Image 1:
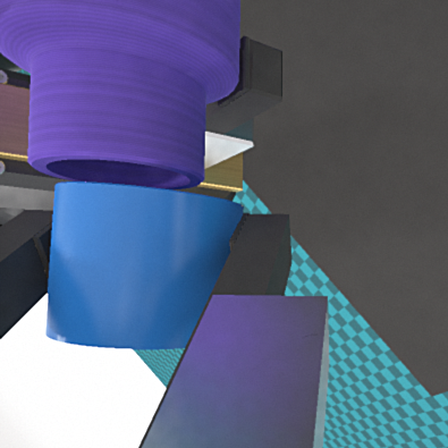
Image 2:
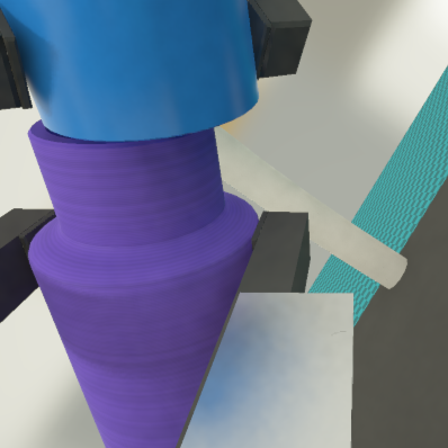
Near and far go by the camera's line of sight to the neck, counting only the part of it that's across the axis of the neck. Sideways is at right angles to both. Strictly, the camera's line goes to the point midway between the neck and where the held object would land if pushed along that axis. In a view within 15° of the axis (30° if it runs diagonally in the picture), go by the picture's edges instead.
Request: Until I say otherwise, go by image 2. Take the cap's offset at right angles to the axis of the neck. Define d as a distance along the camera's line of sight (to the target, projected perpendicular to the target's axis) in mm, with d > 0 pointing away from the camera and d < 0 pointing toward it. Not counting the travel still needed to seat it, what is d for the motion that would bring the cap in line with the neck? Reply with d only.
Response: 4.4

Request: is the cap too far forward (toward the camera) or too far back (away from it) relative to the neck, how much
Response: too far forward, 4.4 mm

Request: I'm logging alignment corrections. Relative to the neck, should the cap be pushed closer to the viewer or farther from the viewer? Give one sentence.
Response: It should be pushed farther from the viewer.

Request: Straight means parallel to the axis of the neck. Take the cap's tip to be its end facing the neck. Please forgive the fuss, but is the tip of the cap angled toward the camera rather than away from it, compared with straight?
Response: No

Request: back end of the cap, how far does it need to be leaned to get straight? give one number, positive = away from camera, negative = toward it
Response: +4°

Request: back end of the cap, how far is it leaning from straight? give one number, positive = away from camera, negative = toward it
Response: -4°

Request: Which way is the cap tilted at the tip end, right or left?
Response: Right

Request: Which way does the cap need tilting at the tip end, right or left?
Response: Left

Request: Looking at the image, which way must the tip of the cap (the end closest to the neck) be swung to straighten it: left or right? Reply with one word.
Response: left

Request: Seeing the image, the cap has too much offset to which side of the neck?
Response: The right
